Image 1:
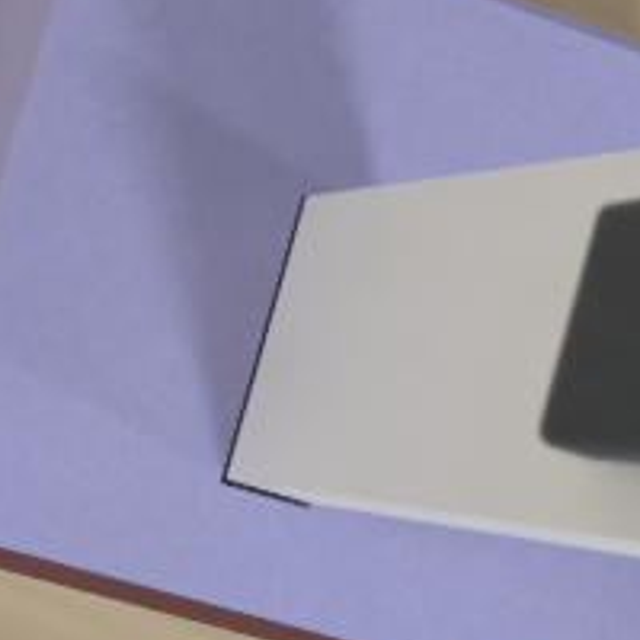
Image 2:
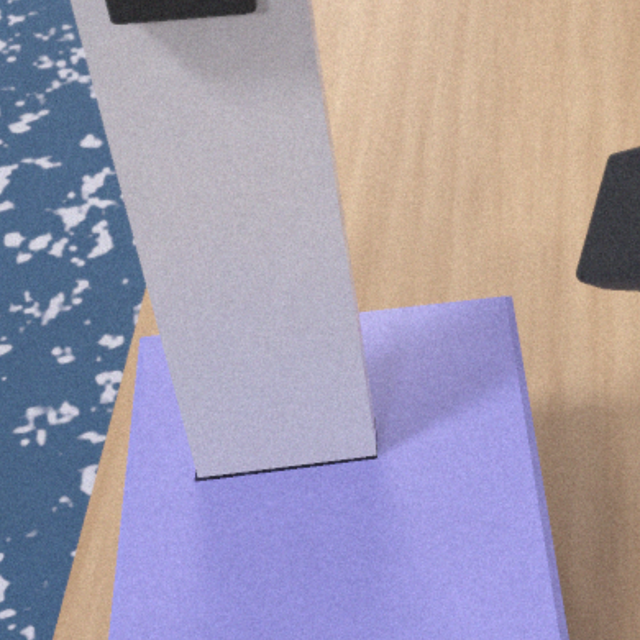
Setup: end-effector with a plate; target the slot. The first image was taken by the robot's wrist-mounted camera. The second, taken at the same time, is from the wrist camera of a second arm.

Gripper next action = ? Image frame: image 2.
It's lined up and straight, so push it straight in.
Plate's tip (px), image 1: (307, 349)
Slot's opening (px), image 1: (305, 352)
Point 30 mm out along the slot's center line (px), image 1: (455, 354)
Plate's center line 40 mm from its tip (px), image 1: (520, 352)
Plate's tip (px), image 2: (288, 447)
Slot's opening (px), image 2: (287, 449)
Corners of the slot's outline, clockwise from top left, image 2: (197, 439), (375, 417), (377, 458), (194, 481)
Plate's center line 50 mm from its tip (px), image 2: (216, 99)
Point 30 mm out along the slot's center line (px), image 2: (246, 256)
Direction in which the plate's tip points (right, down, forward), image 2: [-0.02, 0.76, 0.65]
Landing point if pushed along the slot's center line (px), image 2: (288, 448)
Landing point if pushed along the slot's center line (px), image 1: (306, 349)
